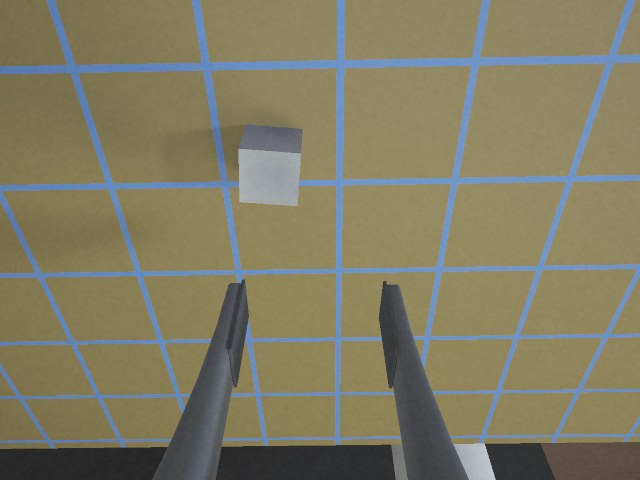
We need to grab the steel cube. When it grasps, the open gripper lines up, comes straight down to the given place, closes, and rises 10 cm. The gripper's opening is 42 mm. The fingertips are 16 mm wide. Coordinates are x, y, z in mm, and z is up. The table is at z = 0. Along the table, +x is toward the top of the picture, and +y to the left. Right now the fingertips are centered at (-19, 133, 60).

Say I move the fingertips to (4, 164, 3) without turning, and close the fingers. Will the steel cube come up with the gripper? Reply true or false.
false
